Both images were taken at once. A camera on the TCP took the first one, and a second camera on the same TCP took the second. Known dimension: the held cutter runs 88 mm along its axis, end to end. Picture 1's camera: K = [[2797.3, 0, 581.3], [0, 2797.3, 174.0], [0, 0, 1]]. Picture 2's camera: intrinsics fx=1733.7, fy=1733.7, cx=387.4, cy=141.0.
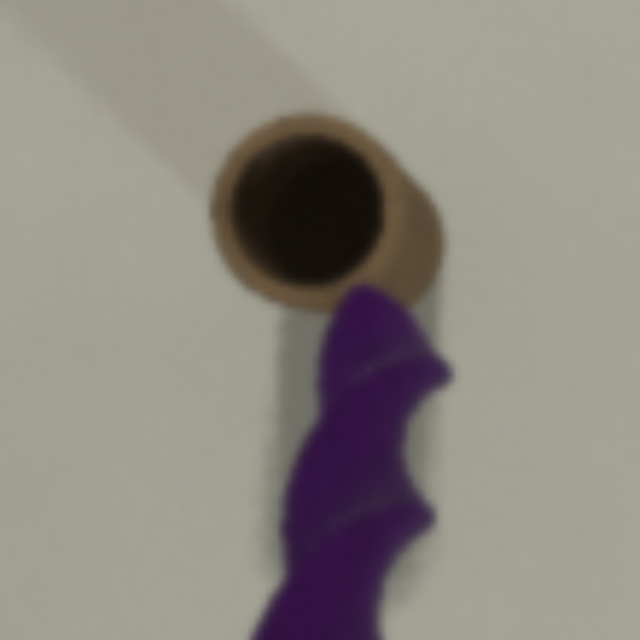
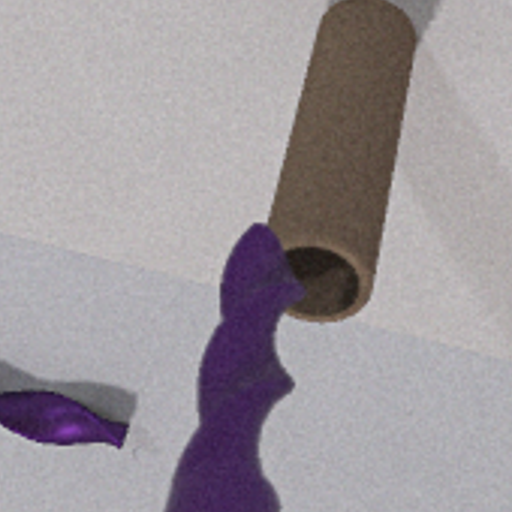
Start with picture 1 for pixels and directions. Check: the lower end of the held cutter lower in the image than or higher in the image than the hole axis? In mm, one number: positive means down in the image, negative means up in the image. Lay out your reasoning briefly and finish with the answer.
Leading end at (391, 336), hole at (307, 210)
Gap along the axis ≈ 7.5 mm
Pushed straight in, it lands at (400, 337)
Its miss has a component of 127.0 px down in the image
Scale that way ≈ 15.82 px/mm
Offset = 127.0 / 15.82 = 8.0 mm
=> 8.0
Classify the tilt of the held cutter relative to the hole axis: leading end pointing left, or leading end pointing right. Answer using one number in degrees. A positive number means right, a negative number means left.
0
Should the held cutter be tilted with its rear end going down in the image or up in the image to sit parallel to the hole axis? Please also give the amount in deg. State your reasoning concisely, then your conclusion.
Leading end at (391, 336)
30 mm back along its center line: (353, 547)
If it were straight, that would be at (347, 329)
The difference has a component of 218.7 px down in the image
At about 20.1 px/mm, that's 218.7 / 20.1 = 10.9 mm
Its rear end leans asin(10.9 / 30) = 21° that way, so its leading end points up in the image
=> up, 21°
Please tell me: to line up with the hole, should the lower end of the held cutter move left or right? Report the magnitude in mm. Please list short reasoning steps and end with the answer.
Leading end at (391, 336), hole at (307, 210)
Gap along the axis ≈ 7.5 mm
Pushed straight in, it lands at (400, 337)
Its miss has a component of 93.3 px right
Scale that way ≈ 15.81 px/mm
Offset = 93.3 / 15.81 = 5.9 mm
=> left, 5.9 mm
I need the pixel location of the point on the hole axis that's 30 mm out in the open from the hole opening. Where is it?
(249, 178)
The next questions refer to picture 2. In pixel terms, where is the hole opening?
(313, 282)
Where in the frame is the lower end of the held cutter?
(268, 259)
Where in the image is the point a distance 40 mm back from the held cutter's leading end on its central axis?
(234, 450)
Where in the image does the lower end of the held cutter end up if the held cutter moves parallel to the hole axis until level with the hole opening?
(280, 210)
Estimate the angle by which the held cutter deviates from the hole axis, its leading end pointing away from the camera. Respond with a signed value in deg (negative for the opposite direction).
21
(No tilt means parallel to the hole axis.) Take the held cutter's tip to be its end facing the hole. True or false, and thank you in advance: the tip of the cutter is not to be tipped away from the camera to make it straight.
True
